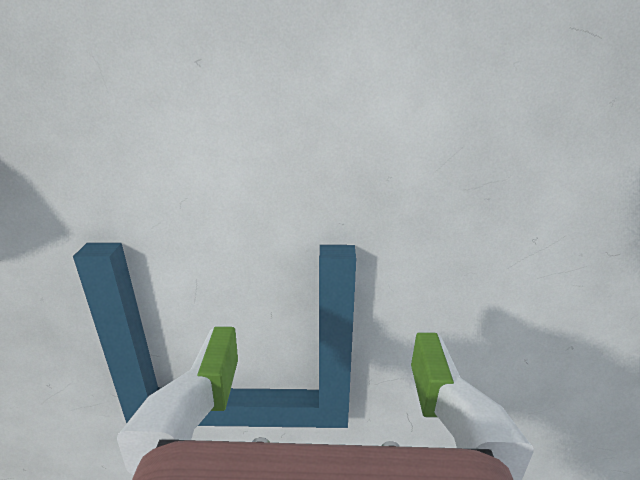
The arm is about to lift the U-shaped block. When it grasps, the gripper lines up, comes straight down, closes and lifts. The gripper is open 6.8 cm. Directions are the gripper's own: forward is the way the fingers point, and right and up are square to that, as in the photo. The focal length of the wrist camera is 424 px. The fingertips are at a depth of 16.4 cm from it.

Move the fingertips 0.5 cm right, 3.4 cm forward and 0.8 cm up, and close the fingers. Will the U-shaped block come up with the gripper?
No.
